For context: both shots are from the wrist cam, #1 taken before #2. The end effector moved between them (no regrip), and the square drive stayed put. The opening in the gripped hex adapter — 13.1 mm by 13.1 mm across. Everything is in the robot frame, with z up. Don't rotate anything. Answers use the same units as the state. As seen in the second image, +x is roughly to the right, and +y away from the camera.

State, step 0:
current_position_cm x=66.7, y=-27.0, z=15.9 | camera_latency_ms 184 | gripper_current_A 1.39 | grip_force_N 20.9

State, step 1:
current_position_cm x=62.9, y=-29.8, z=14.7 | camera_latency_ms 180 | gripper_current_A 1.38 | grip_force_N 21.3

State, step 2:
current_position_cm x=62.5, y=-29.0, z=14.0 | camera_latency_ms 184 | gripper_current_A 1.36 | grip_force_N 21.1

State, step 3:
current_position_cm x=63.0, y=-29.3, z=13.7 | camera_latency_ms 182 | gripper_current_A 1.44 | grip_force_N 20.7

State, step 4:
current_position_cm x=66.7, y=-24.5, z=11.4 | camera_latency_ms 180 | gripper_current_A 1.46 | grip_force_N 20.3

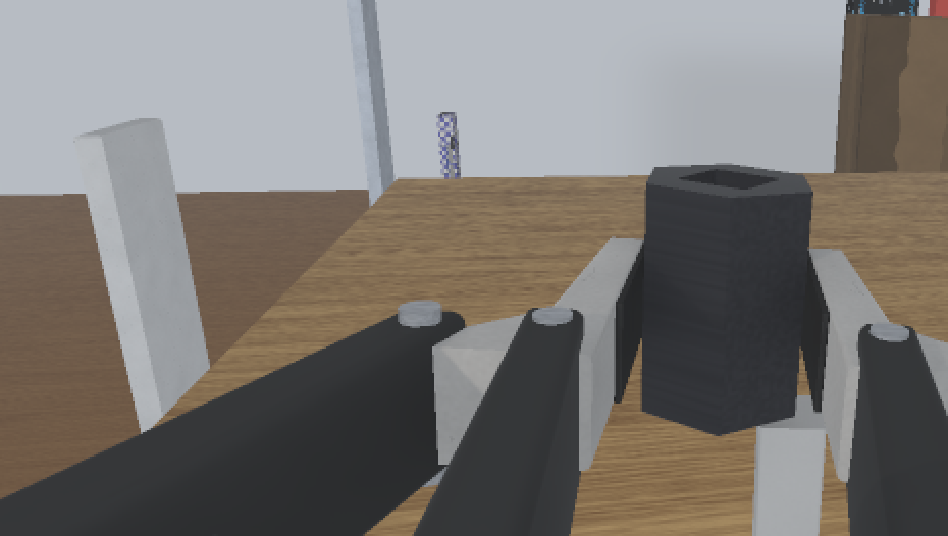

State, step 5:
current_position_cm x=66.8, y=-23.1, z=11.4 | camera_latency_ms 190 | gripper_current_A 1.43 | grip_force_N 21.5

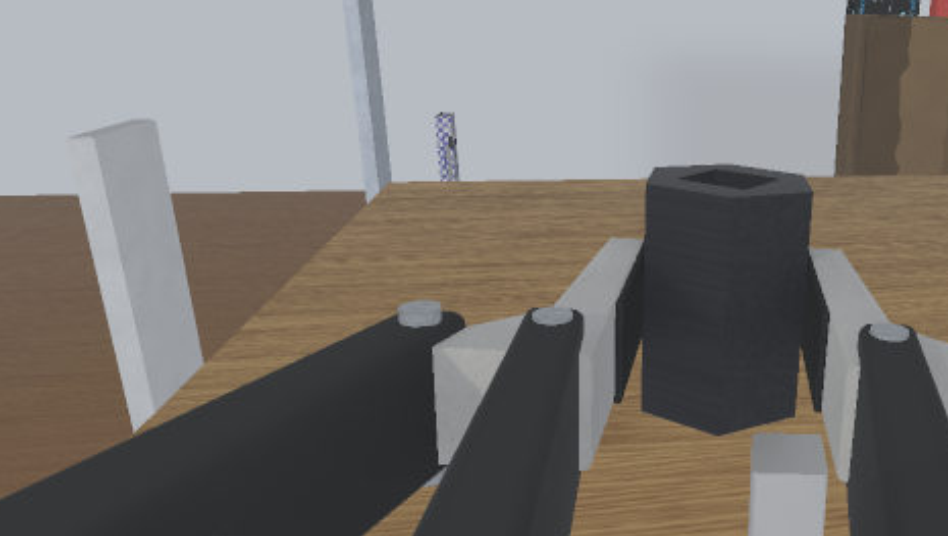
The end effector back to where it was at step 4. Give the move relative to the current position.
x=-0.1, y=-1.4, z=0.0
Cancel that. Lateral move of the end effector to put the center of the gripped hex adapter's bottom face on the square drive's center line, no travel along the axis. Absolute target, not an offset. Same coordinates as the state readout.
x=68.1, y=-23.8, z=11.4
